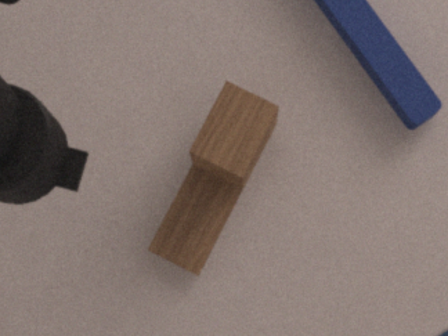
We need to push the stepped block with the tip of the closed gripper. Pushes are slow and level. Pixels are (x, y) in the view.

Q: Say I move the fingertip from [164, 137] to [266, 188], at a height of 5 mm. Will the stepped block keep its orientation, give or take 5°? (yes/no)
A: no
